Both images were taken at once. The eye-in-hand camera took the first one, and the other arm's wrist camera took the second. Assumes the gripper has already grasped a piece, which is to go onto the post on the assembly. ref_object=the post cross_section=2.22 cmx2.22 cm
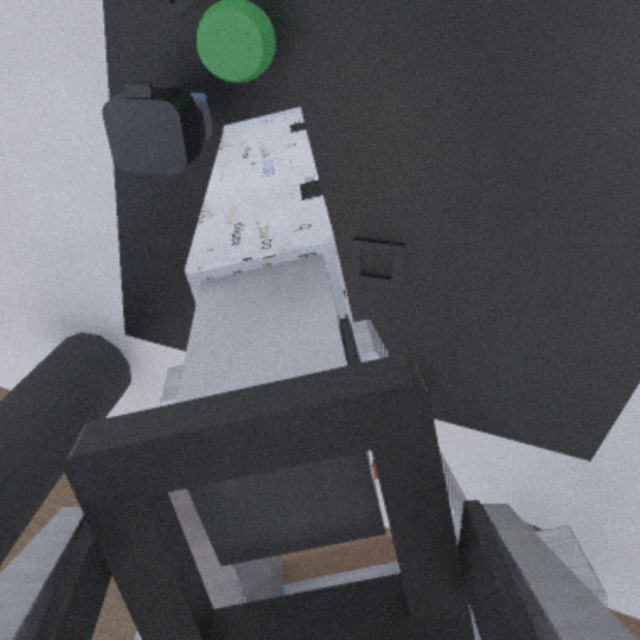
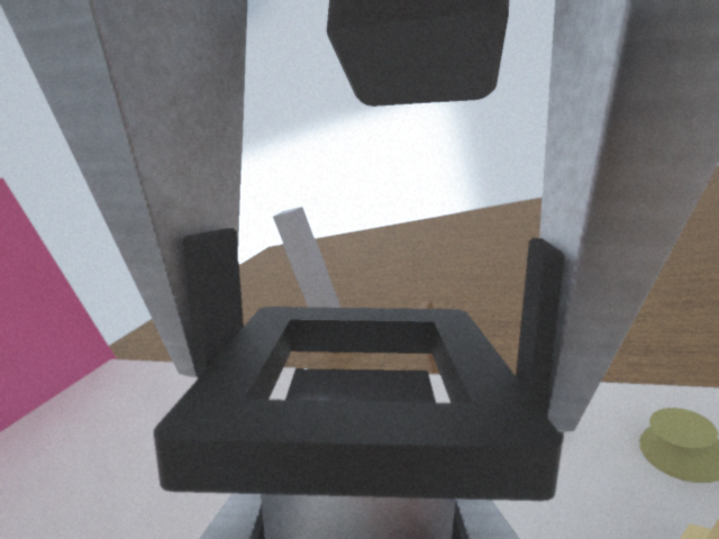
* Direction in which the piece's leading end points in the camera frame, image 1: [-0.01, -0.33, 0.95]
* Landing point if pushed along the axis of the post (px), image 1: [282, 491]
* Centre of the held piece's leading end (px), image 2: [359, 390]
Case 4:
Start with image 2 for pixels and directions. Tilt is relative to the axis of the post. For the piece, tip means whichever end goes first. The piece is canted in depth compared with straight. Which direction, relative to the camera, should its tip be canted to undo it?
Away from the camera
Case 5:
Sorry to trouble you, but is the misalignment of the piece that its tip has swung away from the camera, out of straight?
No
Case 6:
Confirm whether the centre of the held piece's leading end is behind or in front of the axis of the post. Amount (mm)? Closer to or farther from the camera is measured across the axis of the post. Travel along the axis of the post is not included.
0 mm
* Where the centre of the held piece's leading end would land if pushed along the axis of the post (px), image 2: [359, 413]
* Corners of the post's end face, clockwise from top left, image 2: [295, 368], [427, 370], [457, 482], [258, 478]
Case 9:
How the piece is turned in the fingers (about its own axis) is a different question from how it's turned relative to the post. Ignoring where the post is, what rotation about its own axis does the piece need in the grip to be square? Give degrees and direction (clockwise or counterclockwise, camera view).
13° clockwise
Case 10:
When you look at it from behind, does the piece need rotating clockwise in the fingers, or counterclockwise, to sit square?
clockwise
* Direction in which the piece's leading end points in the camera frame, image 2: [-0.01, 0.98, 0.22]
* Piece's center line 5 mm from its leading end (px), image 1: [283, 555]
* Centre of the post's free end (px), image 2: [359, 413]
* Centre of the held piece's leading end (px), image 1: [283, 518]
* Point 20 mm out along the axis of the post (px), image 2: [359, 278]
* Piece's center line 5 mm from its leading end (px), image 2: [360, 356]
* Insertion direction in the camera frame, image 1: [-0.03, -0.41, 0.91]
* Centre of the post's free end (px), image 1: [282, 491]
